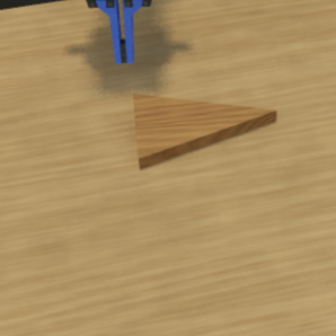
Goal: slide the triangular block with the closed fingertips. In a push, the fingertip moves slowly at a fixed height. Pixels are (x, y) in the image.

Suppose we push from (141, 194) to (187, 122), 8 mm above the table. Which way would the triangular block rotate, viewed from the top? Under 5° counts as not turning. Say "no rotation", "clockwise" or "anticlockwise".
clockwise
